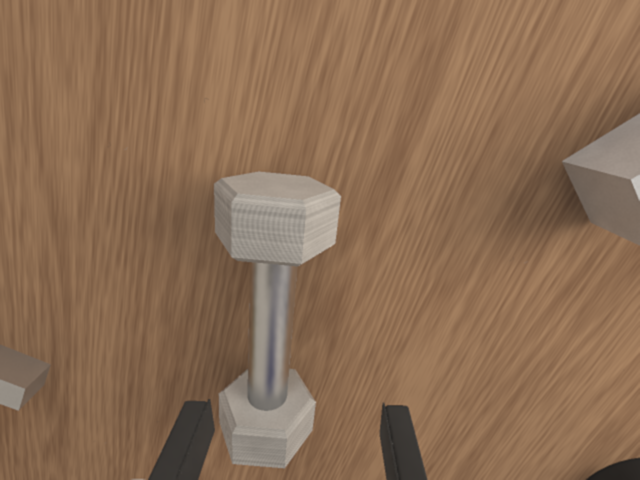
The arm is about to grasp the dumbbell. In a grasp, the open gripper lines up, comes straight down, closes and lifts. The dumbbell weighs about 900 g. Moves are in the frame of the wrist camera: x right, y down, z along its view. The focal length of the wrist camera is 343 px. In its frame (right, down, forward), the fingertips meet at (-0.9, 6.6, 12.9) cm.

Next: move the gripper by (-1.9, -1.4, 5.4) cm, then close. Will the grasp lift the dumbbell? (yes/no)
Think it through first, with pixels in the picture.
Open fingertips: (208, 336) and (326, 338)
Their height above the table: 3.4 cm
Way in: clear.
The fingers overlap it by 0.4 cm from their tips.
They meet a corner or a slope.
That's too steep for friction to hold.
Answer: no
